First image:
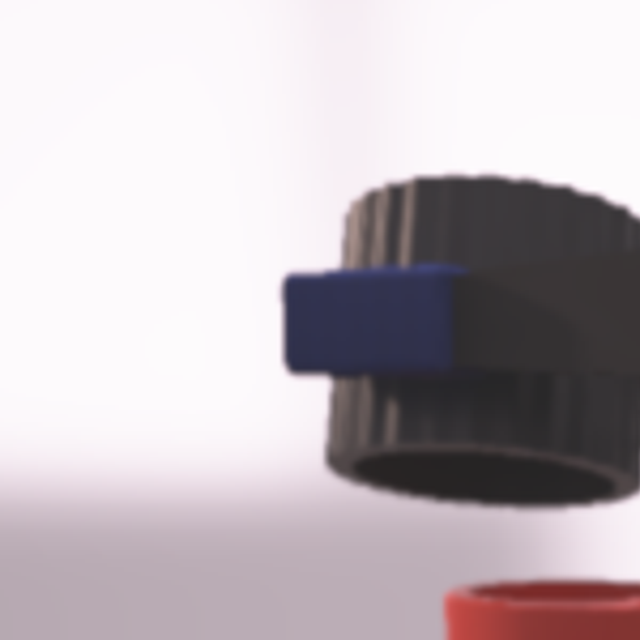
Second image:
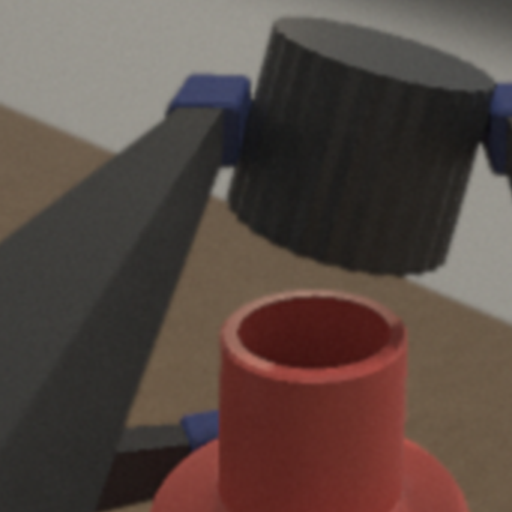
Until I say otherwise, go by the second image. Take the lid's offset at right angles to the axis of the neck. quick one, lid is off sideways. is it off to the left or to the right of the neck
to the right

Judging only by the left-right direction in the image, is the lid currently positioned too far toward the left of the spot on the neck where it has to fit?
No

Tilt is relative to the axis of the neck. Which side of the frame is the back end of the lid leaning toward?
Right

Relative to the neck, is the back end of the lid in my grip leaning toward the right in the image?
Yes

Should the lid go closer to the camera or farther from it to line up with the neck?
Closer

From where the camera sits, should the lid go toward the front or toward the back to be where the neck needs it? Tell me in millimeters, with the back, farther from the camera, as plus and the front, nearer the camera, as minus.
-9.6 mm

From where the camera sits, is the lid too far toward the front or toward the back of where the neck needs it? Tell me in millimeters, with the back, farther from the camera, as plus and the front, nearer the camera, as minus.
+9.6 mm
